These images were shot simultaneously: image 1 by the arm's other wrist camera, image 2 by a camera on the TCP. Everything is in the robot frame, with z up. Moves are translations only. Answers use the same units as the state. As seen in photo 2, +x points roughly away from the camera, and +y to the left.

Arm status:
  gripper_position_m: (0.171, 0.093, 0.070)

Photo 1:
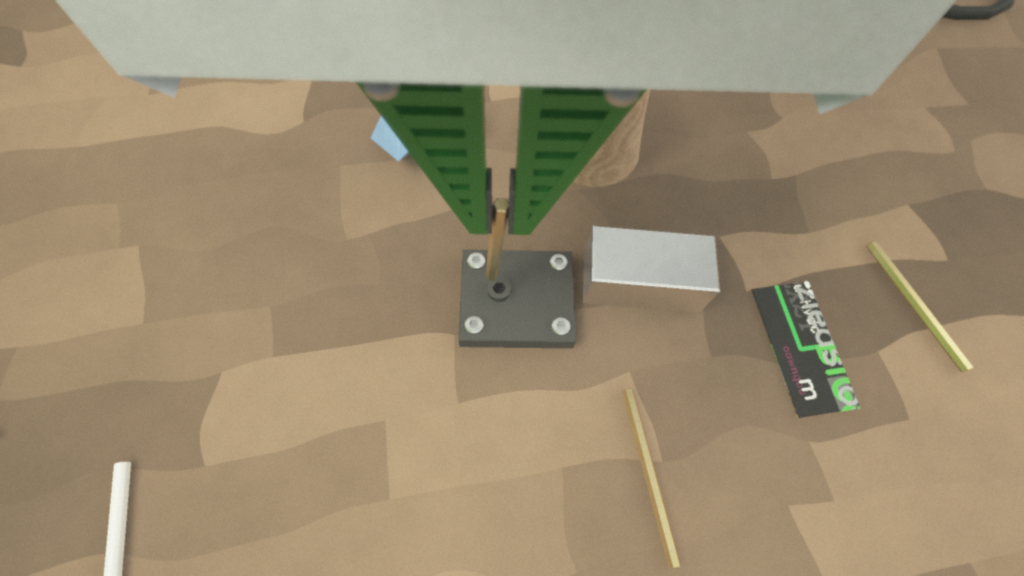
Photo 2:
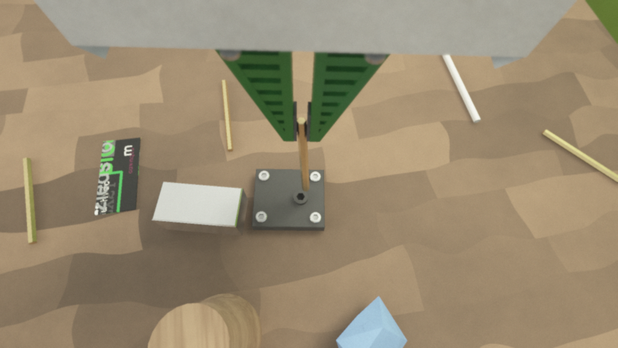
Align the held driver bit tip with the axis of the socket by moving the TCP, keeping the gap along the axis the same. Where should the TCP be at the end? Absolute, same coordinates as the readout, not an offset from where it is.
(0.170, 0.096, 0.070)
